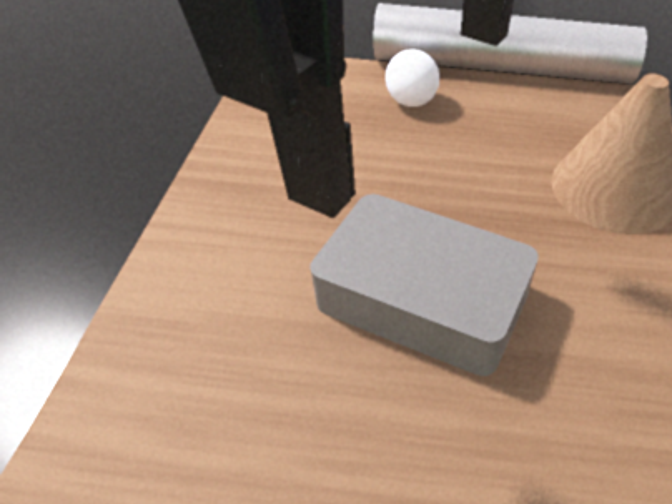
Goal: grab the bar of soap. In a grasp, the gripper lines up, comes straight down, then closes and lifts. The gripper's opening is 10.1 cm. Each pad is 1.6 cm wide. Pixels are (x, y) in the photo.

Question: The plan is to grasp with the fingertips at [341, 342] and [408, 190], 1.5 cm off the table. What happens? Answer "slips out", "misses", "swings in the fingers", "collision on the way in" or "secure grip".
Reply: secure grip
